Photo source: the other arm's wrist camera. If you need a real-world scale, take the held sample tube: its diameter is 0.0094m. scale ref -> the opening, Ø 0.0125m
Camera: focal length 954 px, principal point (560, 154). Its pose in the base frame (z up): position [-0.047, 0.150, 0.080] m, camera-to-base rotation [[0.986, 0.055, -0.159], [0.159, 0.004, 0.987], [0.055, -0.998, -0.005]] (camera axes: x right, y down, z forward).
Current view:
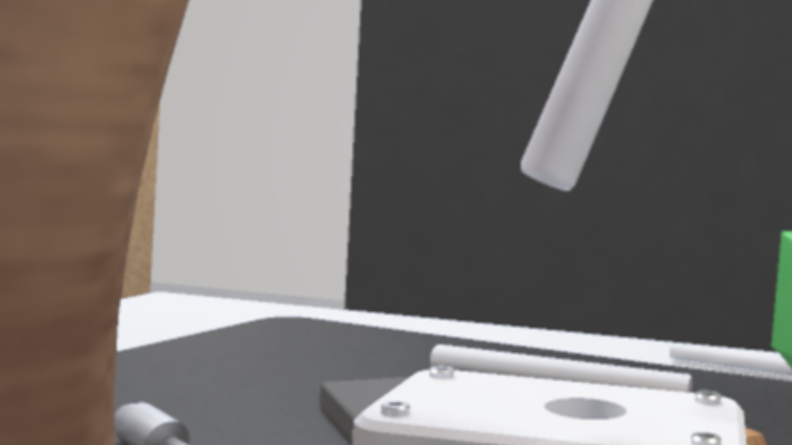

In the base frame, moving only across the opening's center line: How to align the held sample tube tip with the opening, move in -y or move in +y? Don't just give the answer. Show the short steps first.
Move right ≈ 8.2 mm, along [0.99, 0.15, 0.00]
Move away from the camera ≈ -12.4 mm, along [-0.15, 0.99, 0.00]
y: 8.2 × 0.15 + -12.4 × 0.99 = -11.0 mm
Final answer: -y
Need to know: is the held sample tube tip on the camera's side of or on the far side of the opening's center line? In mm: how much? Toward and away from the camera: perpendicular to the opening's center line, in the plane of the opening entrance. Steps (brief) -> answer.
Leading end at (545, 179), opening at (585, 408)
Gap along the axis ≈ 33.2 mm
Pushed straight in, it lands at (534, 384)
Its miss has a component of 20.5 px away from the camera
Scale that way ≈ 1.66 px/mm
Offset = 20.5 / 1.66 = 12.3 mm
Final answer: 12.3 mm to the far side
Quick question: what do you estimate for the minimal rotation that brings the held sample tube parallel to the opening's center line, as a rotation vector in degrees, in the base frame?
[13, -18, 0]
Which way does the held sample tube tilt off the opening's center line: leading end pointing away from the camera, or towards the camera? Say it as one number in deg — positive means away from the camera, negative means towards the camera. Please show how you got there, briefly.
If it were straight, the held sample tube would be seen about 88° from end-on
It's seen about 98° from end-on
Its upper end leans 98 - 88 = 10° away from the camera, so its leading end points towards the camera
Final answer: -10
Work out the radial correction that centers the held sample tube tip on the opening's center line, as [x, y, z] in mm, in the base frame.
[9.9, -11.0, 0.0]
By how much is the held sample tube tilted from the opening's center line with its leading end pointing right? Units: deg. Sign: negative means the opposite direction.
-20
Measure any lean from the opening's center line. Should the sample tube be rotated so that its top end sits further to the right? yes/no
no
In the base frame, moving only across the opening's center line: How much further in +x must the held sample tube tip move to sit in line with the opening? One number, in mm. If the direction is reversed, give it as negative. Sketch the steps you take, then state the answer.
Move right ≈ 8.2 mm, along [0.99, 0.15, 0.00]
Move away from the camera ≈ -12.4 mm, along [-0.15, 0.99, 0.00]
x: 8.2 × 0.99 + -12.4 × -0.15 = 10.0 mm
Final answer: 10.0
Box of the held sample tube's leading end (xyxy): [521, 169, 569, 190]
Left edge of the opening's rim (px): (543, 405)
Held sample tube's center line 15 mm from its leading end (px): (580, 96)
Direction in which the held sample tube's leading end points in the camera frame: [-0.39, 0.91, -0.17]
